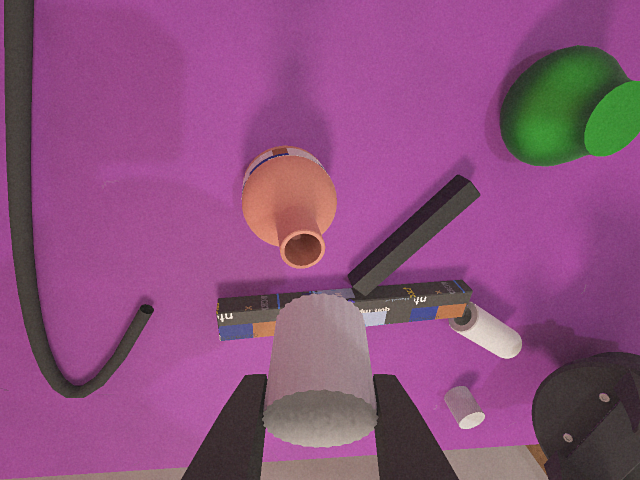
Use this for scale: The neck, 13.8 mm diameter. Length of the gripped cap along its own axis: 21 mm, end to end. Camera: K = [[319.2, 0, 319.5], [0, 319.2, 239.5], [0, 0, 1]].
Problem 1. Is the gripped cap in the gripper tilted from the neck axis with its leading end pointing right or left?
Right
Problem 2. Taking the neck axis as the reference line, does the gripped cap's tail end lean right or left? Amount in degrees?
Left, 11.5°
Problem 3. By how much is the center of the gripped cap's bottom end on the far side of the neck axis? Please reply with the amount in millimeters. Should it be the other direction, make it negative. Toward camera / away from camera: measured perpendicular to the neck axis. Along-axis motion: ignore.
3.1
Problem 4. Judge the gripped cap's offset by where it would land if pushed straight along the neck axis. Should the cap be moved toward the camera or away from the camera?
toward the camera
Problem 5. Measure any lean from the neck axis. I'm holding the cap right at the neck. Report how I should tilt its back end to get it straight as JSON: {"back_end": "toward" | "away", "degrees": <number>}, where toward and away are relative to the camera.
{"back_end": "toward", "degrees": 3.0}
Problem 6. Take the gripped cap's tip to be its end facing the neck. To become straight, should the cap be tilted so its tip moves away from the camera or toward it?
It should be tilted so its tip moves away from the camera.
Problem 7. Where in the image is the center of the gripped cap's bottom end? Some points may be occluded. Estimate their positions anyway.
(320, 325)
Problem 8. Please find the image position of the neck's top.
(303, 250)
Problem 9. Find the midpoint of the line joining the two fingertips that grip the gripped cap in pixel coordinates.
(319, 383)
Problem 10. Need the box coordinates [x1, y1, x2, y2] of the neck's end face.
[280, 230, 325, 269]
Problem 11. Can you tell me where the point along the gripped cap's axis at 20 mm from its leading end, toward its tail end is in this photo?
(320, 413)
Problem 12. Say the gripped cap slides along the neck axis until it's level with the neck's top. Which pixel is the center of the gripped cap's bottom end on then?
(302, 258)
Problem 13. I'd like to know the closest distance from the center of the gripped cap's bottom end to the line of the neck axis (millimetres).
3.2 mm
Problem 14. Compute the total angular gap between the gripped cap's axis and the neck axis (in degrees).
11.9°
